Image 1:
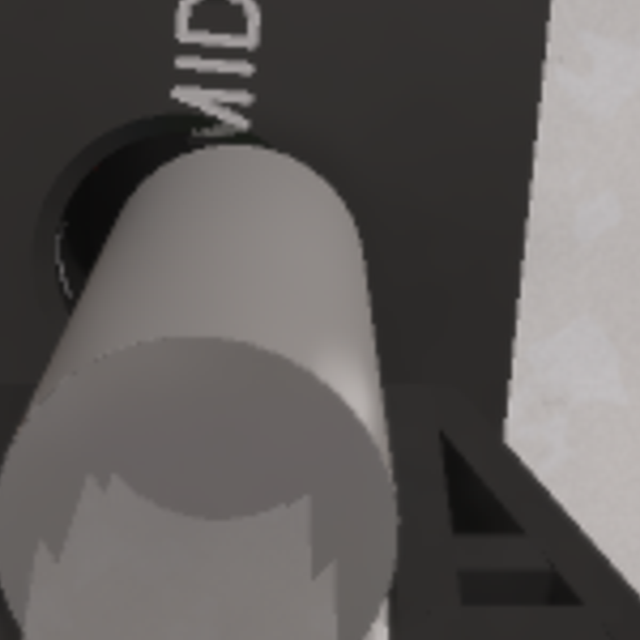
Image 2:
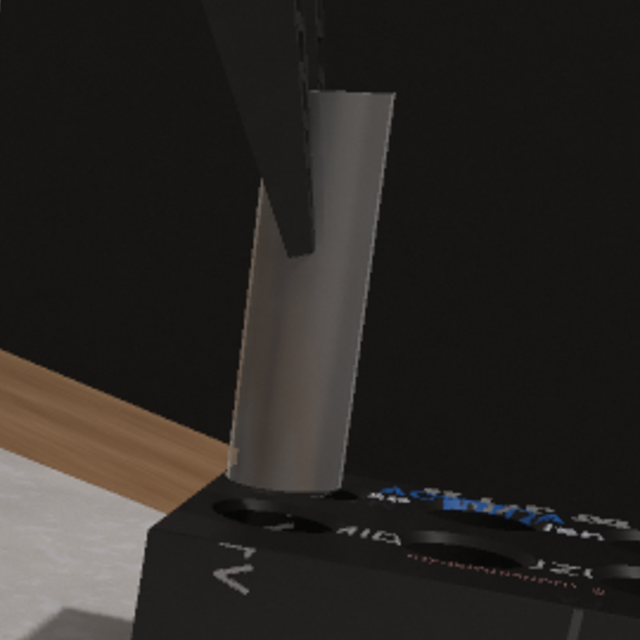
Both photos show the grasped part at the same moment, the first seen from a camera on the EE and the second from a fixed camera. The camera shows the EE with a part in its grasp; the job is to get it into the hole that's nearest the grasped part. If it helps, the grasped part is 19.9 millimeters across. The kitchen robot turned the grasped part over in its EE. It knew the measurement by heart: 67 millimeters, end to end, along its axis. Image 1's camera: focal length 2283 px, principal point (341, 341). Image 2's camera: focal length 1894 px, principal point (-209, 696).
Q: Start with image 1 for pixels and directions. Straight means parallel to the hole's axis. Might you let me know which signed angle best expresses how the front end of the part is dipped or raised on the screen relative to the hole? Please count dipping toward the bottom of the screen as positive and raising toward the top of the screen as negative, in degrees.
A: -3°
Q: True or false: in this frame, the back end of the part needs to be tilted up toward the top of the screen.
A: True
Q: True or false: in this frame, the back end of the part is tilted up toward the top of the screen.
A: False
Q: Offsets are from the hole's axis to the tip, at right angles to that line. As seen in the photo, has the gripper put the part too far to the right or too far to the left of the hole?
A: It has put it too far to the right.
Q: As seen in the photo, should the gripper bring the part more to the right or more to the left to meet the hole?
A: It should bring it more to the left.
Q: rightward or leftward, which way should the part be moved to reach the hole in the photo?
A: leftward
